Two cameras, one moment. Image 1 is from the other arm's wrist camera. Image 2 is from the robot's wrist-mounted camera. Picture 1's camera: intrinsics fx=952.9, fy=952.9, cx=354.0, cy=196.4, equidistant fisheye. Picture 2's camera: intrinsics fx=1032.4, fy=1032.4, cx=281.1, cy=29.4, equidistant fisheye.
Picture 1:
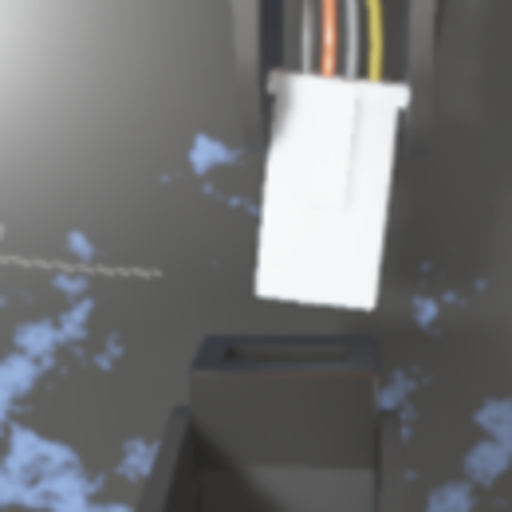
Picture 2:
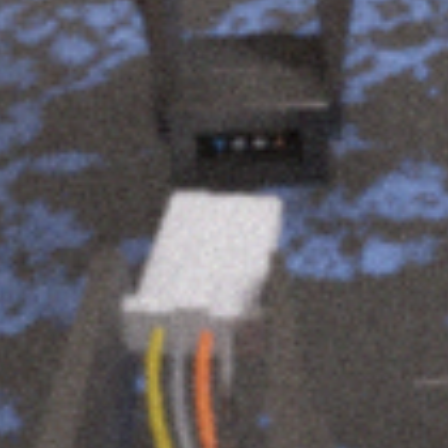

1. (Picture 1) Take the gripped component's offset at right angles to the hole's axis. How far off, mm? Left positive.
-3.4 mm

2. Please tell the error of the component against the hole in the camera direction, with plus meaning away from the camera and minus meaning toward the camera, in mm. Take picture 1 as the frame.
+6.2 mm

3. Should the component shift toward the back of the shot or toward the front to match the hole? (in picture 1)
Toward the front

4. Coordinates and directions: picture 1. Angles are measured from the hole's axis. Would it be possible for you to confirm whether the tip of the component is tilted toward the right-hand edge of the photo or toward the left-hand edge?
It is tilted toward the left-hand edge.

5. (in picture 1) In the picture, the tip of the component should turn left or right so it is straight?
right
